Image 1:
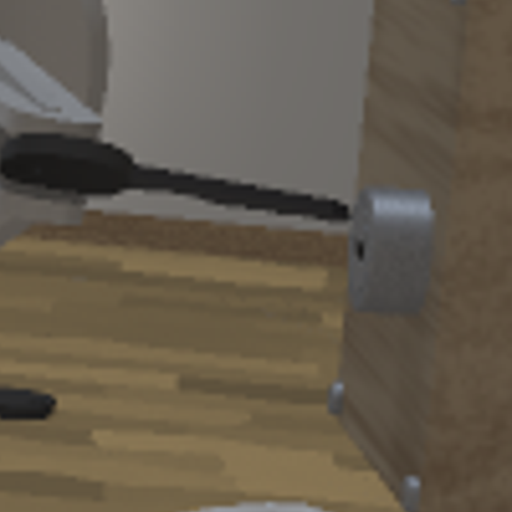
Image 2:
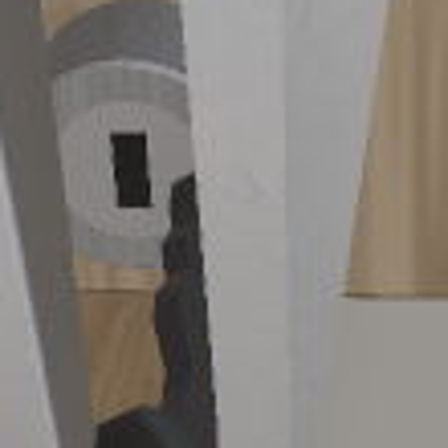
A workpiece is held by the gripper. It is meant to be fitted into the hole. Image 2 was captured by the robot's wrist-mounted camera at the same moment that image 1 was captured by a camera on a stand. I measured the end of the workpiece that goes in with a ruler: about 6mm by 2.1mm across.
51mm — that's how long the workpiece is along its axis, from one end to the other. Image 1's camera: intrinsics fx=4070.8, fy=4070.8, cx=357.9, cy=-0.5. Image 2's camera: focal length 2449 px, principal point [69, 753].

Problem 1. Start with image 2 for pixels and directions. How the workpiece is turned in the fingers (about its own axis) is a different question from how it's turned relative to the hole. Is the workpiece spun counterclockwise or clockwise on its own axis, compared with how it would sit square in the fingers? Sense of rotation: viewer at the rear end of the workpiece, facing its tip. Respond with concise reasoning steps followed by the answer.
Across its tip, its midline runs from [178, 191] to [203, 179]
Square in the fingers, that would run from [176, 186] to [204, 184]
So it's rolled about 26° counterclockwise
Answer: Counterclockwise
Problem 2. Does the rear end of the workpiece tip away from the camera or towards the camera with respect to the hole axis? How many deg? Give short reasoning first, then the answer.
Tip at [190, 185]
20 mm back along its center line: [185, 349]
If it were straight, that would be at [153, 350]
The difference has a component of 7.1 px towards the camera
At about 11.53 px/mm, that's 7.1 / 11.53 = 0.6 mm
Its rear end leans asin(0.6 / 20) = 2° that way, so its tip points away from the camera
Answer: 2 degrees towards
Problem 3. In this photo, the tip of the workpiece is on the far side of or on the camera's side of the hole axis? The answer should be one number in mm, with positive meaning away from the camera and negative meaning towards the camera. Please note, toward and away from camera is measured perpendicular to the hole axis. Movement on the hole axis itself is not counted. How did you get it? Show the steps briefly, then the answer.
Image 2: tip at [190, 185], hole at [131, 170]
Image 1: tip at [348, 215], hole at [359, 249]
Let g be the gap along the axis, d the offset away from image 2's camera, and s the offset to the right in image 2
s ≈ 4.6 mm
In image 2 it looks -0.1 mm out along the axis: 0.57 g + 0.82 d - 0.02 s = -0.1
In image 1 it looks 1.9 mm out along the axis: 0.98 g - 0.17 d - 0.08 s = 1.9
Solving: g = 2.1 mm, d = -1.4 mm
Answer: -1.4
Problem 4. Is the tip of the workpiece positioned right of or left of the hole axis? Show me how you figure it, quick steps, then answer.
Tip at [190, 185], hole at [131, 170]
Gap along the axis ≈ 2.1 mm
Pushed straight in, it lands at [194, 169]
Its miss has a component of 60.9 px right
Scale that way ≈ 13.28 px/mm
Offset = 60.9 / 13.28 = 4.6 mm
Answer: Right
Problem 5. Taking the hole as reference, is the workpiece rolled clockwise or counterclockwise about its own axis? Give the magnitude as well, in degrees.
25 degrees counterclockwise
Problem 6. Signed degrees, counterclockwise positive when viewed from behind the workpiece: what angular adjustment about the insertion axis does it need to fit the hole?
-25
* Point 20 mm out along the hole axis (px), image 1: [223, 240]
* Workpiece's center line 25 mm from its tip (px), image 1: [180, 185]
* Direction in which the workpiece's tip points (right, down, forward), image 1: [0.96, 0.18, 0.19]
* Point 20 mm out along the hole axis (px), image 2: [90, 332]
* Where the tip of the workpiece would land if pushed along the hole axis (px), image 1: [362, 216]
